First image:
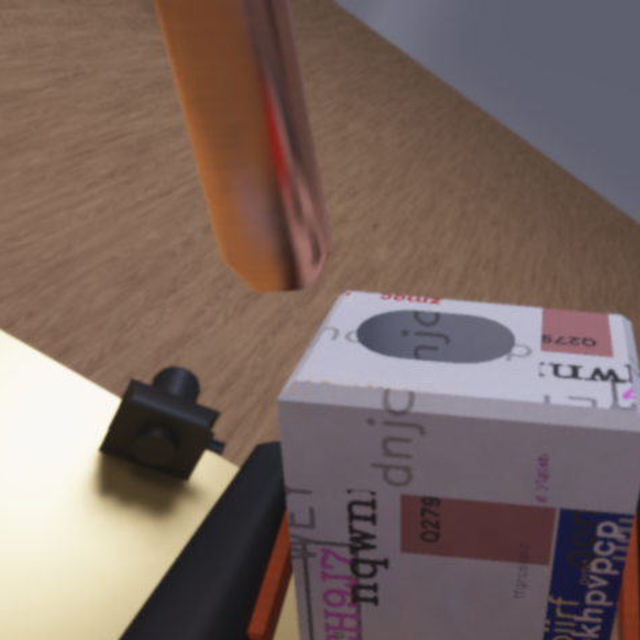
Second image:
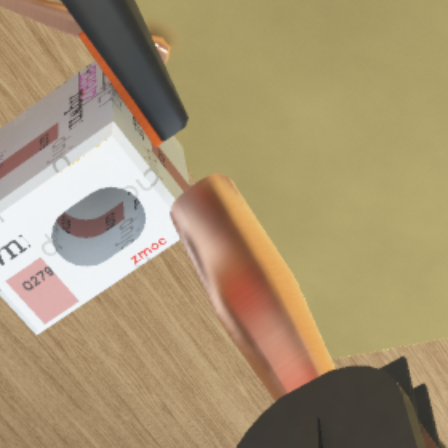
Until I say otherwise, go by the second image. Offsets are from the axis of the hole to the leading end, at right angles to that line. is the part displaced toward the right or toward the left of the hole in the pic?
toward the right

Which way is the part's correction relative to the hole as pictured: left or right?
Left

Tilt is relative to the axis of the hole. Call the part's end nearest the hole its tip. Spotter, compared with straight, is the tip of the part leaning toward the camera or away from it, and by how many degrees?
Away from the camera, 4°

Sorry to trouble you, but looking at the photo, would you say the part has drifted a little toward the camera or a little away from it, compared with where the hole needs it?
toward

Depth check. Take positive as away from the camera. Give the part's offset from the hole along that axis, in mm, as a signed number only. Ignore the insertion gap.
-5.3

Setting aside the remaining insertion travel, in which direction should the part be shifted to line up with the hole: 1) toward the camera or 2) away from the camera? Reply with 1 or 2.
2

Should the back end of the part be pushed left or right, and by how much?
Left, 7°

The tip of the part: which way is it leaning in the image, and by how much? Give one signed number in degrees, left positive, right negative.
7°
